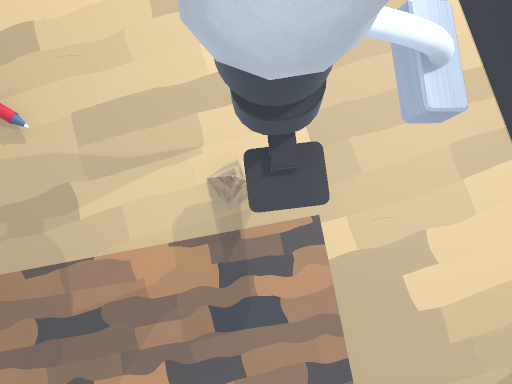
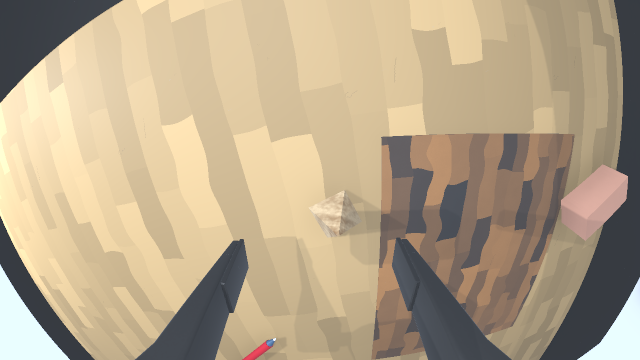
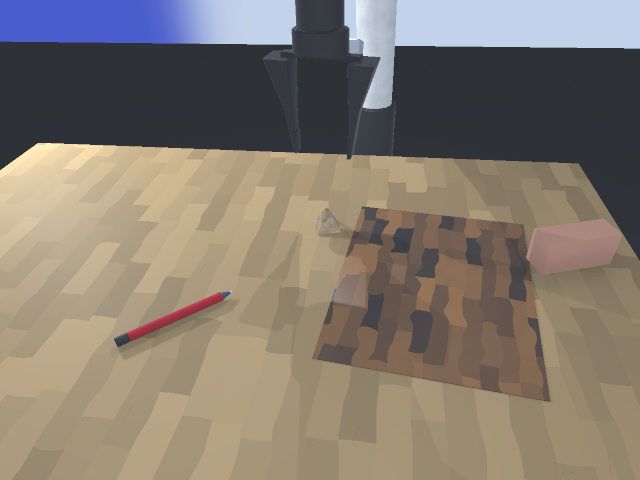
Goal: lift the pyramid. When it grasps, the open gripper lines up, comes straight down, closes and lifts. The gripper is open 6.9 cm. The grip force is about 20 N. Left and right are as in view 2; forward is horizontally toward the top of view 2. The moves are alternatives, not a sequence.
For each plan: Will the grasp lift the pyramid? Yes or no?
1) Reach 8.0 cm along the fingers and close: No
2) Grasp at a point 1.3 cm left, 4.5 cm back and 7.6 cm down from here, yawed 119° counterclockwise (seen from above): No
